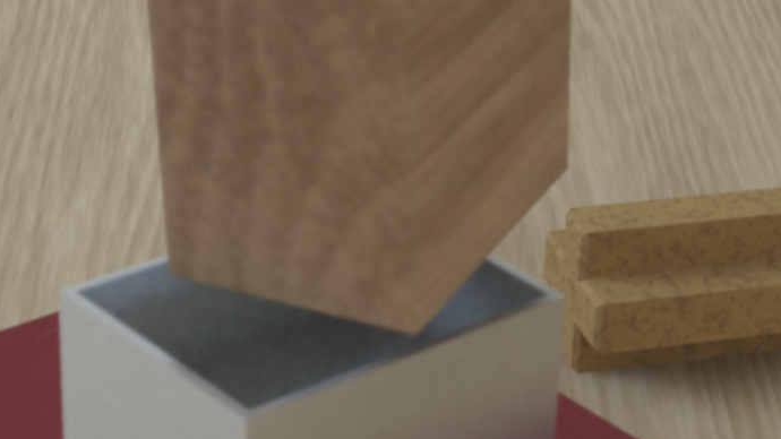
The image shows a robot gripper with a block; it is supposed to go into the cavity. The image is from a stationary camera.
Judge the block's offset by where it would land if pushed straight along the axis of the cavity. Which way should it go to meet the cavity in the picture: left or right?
Left
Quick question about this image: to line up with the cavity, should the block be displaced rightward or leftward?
It should be displaced leftward.
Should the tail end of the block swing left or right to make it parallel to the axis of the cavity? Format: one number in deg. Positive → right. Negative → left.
3
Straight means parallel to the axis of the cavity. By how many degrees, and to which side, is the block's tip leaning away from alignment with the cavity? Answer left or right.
3 degrees, right
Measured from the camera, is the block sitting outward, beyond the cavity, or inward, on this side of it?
Outward
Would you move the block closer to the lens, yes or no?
Yes
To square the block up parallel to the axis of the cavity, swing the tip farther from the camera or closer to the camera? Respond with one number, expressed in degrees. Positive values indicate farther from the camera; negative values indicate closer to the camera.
-2
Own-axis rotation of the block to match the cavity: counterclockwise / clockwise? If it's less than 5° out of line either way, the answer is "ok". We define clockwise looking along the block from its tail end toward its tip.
clockwise
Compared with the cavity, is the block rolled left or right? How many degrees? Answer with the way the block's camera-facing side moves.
24° right
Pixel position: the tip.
(376, 222)
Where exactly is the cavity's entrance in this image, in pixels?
(314, 293)
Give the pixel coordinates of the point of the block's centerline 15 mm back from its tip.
(372, 95)
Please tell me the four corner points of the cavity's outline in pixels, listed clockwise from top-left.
(75, 291), (370, 193), (549, 294), (249, 410)
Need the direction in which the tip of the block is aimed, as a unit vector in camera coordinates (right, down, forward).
[-0.01, 0.85, 0.53]
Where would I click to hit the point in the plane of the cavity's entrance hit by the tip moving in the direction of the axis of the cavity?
(374, 275)
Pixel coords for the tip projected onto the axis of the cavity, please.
(316, 239)
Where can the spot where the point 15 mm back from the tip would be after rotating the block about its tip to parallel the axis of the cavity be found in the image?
(381, 93)
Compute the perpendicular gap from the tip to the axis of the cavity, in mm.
7.6
